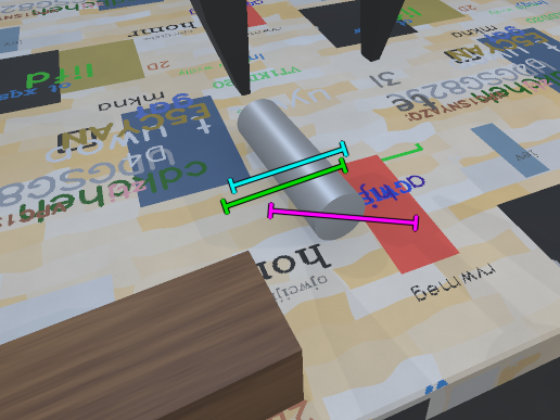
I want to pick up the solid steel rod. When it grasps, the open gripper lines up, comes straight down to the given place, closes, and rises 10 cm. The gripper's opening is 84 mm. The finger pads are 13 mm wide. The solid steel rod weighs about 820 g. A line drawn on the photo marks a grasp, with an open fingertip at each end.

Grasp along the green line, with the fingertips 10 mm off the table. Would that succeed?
Yes
